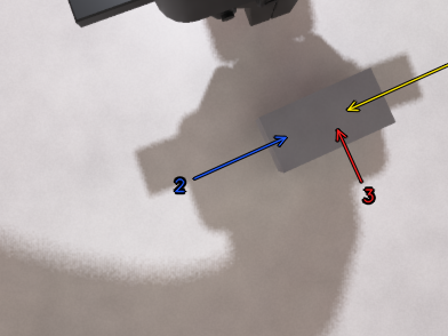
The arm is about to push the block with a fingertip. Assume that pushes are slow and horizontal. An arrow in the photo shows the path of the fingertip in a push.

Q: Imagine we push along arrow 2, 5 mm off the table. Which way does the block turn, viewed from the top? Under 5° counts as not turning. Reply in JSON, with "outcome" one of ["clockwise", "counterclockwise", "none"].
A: {"outcome": "none"}
